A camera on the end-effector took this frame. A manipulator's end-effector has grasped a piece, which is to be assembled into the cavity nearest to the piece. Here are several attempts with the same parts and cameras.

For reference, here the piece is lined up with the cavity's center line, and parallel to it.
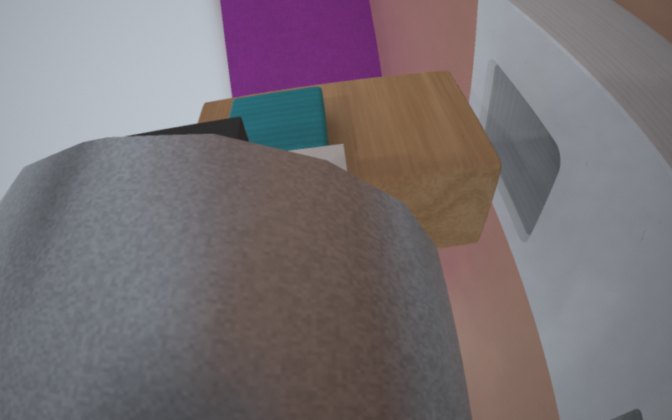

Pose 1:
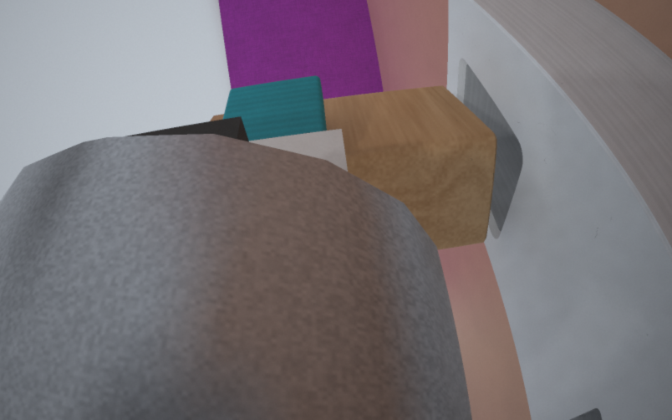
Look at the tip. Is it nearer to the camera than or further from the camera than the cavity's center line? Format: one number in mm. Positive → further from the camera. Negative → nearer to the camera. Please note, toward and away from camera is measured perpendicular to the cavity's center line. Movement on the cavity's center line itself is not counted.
-2.4
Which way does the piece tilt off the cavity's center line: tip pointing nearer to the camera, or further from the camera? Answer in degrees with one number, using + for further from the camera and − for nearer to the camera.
1.0
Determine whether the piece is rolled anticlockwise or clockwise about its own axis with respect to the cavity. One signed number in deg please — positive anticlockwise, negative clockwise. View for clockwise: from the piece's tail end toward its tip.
16.5
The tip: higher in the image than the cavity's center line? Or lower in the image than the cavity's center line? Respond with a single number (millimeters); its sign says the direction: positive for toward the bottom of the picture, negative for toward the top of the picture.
2.9
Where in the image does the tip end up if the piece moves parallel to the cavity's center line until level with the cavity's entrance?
(484, 153)
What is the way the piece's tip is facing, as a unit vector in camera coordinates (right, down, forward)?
[0.98, -0.12, -0.15]
